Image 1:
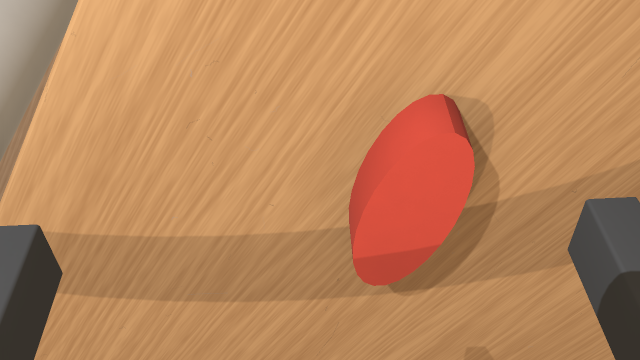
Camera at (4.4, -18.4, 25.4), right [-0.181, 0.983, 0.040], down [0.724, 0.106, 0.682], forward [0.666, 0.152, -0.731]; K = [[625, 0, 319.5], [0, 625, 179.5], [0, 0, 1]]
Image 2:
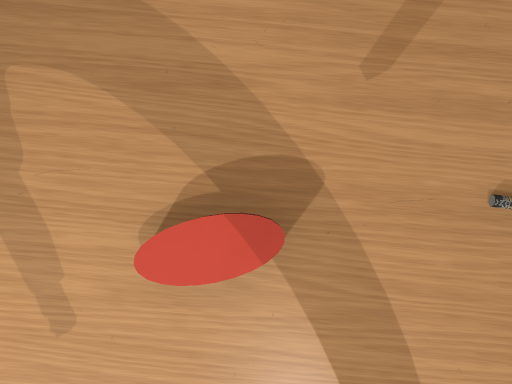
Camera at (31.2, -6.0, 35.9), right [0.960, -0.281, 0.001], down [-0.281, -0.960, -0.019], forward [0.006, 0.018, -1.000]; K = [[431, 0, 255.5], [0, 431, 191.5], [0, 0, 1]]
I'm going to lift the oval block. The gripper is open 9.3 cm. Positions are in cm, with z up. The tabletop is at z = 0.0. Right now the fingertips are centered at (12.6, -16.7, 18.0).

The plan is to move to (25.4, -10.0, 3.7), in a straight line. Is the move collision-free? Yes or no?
Yes

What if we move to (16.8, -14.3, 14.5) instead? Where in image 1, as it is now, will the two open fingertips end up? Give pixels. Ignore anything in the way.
(197, 260) and (542, 244)

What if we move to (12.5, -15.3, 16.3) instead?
(152, 191) and (615, 170)
